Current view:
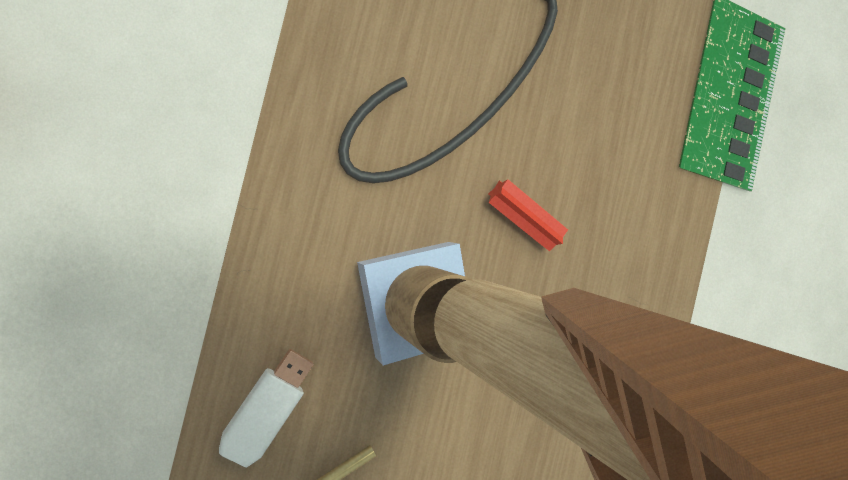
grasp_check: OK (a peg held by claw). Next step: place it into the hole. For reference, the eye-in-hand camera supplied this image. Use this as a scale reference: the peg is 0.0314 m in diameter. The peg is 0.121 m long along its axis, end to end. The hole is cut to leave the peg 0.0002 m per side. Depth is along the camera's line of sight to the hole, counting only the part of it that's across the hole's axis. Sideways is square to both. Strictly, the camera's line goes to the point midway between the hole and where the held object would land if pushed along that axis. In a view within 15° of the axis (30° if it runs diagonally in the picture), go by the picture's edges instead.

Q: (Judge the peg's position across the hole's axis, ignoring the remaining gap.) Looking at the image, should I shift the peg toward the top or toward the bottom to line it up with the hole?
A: Shift it toward the bottom of the image.
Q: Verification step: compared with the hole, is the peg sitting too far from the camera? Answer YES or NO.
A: YES
